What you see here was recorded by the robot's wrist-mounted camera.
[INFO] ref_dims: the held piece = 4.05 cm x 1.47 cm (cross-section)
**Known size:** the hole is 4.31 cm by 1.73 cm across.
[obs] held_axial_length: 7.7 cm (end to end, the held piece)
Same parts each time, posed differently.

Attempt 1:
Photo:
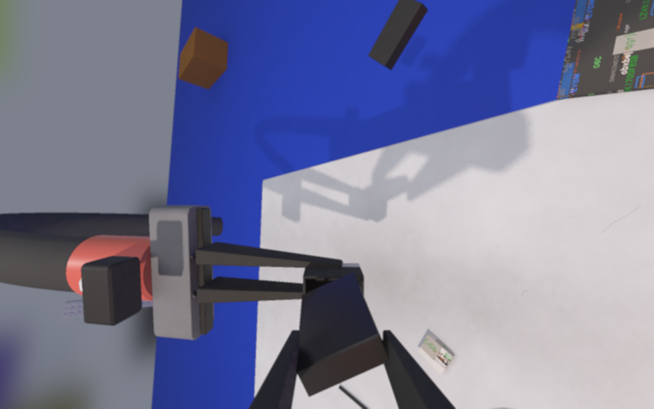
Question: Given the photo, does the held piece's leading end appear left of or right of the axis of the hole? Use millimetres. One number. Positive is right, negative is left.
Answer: -1
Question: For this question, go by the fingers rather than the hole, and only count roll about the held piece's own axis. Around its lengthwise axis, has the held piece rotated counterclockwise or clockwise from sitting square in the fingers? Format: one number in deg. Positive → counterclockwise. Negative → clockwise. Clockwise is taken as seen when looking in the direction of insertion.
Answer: +23.7
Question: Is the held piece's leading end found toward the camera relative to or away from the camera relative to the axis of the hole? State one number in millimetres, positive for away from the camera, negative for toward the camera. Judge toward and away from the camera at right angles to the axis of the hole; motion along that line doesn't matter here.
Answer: -2
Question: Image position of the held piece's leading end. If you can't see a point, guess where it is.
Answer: (331, 291)
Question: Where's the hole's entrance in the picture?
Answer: (333, 289)
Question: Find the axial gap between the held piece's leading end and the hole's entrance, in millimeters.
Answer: 9 mm

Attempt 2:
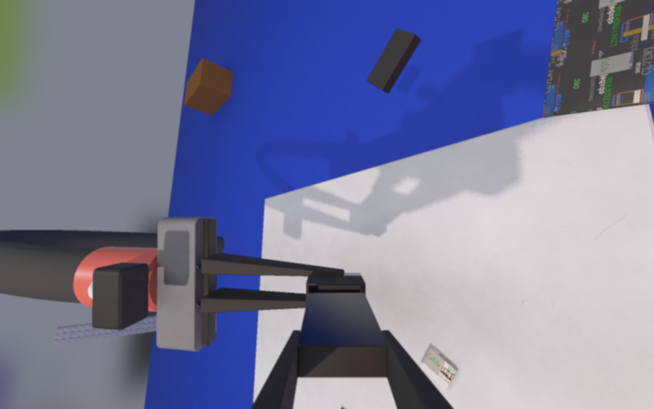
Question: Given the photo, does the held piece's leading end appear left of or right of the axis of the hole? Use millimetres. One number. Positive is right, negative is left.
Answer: 0
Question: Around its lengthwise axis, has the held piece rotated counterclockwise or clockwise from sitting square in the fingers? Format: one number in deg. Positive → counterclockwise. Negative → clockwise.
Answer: 0.0
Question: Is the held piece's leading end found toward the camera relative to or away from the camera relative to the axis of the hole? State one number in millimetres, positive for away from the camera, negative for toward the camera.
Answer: 0
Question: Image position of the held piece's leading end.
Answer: (336, 302)
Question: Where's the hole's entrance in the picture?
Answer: (335, 296)
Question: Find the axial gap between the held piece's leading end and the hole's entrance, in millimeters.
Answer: 14 mm

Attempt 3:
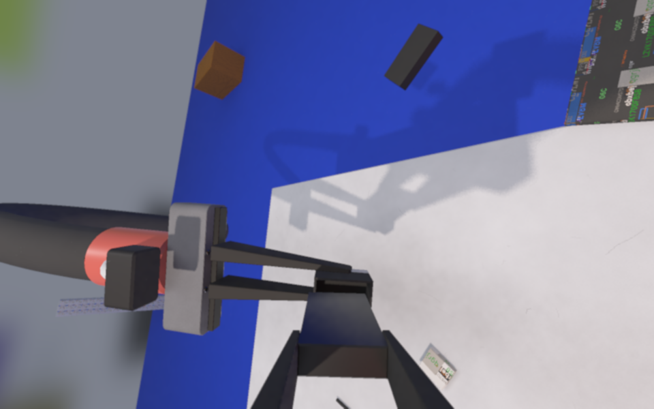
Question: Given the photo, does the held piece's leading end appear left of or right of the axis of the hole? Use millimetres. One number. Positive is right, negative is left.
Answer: -6
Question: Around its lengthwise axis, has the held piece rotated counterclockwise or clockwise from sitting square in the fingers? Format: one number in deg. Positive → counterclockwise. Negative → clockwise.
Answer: -1.7
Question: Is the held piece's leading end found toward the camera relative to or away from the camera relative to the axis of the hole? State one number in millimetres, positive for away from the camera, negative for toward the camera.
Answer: +2
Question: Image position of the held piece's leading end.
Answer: (336, 302)
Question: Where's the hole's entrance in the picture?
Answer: (342, 292)
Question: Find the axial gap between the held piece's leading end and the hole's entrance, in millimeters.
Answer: 16 mm

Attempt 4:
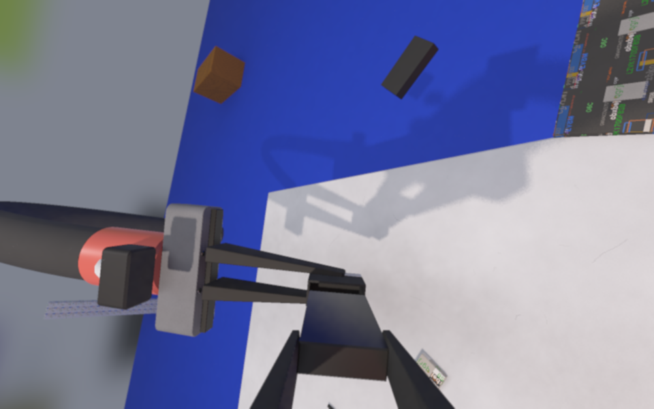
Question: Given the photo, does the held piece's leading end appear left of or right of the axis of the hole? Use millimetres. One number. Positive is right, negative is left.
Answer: 0
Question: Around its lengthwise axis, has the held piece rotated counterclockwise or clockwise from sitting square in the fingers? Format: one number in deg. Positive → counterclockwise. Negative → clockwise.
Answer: -5.0
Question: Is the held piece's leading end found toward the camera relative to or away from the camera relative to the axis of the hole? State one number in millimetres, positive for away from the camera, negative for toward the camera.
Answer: -1
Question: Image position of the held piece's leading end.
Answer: (336, 302)
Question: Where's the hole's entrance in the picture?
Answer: (335, 295)
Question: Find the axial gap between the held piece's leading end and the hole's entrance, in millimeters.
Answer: 18 mm

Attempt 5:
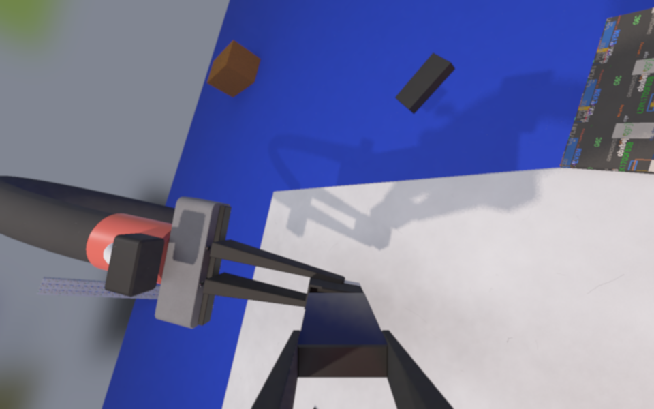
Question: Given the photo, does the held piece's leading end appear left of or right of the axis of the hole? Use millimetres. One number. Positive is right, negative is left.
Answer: +2
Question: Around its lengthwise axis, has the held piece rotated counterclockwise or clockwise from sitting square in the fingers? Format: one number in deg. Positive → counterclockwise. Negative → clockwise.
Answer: 0.0
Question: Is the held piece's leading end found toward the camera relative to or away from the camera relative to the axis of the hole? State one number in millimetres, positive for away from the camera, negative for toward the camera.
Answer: -7
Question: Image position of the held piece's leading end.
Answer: (336, 302)
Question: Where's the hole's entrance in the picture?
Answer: (334, 301)
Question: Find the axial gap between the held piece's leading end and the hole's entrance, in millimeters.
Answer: 24 mm

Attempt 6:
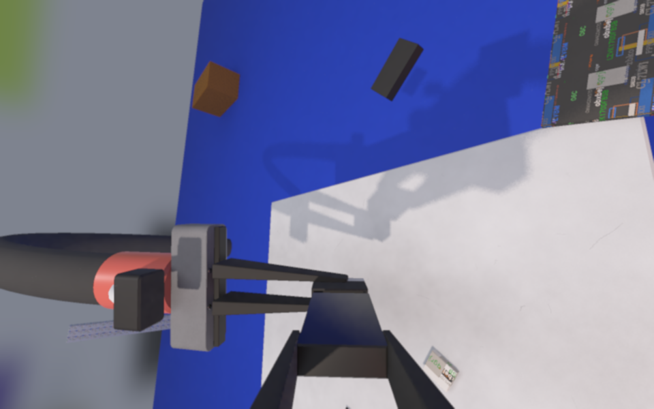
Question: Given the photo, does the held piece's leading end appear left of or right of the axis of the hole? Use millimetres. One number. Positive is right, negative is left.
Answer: +1
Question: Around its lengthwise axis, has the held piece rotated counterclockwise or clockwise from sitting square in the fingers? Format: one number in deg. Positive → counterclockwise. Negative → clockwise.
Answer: 0.0
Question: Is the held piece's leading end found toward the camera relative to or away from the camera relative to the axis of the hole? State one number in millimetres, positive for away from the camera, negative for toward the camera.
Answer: -7
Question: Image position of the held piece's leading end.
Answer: (340, 302)
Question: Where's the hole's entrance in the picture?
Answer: (339, 301)
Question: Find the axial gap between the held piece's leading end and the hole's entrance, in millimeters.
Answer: 25 mm

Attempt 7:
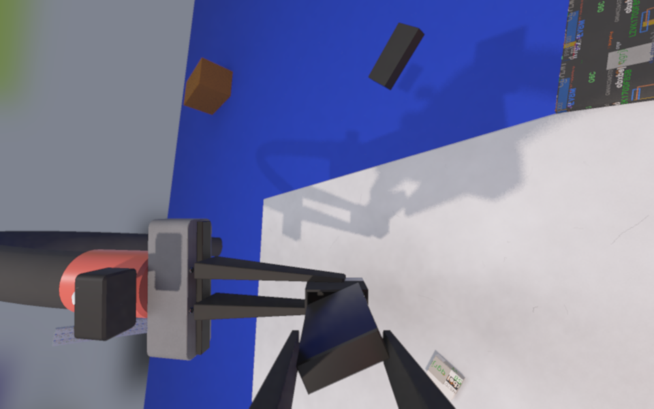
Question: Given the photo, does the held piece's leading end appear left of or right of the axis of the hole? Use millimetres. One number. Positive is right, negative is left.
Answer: 0
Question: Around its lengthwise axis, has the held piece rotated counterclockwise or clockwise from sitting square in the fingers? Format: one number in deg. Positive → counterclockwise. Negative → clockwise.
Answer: +23.9
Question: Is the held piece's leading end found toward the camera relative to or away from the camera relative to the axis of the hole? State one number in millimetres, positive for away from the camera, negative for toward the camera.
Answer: -1
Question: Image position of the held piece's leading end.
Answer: (336, 302)
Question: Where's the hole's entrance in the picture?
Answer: (336, 303)
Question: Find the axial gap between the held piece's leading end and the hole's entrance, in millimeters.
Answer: 1 mm

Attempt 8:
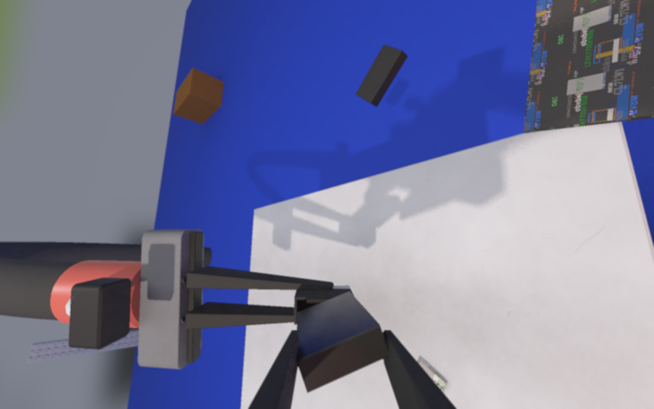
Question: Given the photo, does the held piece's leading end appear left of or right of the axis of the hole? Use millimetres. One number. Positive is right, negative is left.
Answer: +2
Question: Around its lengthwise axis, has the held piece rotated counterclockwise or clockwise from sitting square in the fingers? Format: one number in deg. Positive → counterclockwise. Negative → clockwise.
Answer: +20.3
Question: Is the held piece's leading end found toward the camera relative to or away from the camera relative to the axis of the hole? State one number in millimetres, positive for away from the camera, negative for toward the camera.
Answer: -3
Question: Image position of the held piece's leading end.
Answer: (327, 311)
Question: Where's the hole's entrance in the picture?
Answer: (324, 310)
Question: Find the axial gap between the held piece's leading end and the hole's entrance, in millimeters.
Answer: 12 mm
